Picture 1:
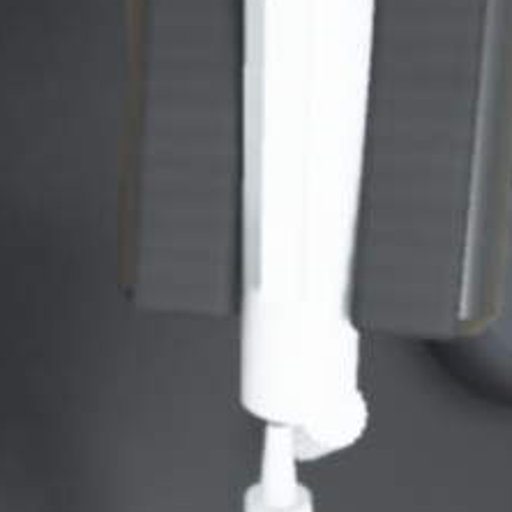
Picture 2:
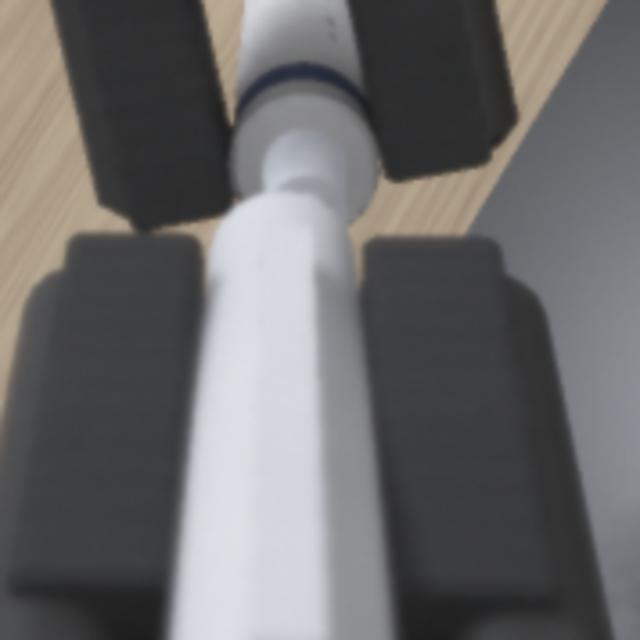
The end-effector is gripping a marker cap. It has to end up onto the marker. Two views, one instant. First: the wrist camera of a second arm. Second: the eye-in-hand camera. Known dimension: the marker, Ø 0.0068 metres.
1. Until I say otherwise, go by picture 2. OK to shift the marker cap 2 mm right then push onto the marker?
Not yet. Swing the marker cap's rear end 4° to the near side, pivoting on its leading end. Then make that move, and push it straight on.
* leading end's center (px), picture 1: (297, 401)
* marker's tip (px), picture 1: (278, 423)
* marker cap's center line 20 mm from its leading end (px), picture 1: (303, 183)
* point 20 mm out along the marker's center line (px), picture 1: (279, 214)
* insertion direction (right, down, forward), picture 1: [0.01, 0.91, 0.41]
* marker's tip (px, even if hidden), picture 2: (307, 250)
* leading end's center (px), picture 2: (282, 259)
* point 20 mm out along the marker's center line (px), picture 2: (312, 360)
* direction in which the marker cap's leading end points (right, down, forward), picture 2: [0.08, -0.21, 0.97]
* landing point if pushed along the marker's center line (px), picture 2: (282, 247)
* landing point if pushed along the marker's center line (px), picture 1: (297, 426)

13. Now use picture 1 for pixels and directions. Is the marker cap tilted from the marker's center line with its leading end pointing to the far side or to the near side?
near side

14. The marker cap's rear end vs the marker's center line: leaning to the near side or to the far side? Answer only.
far side
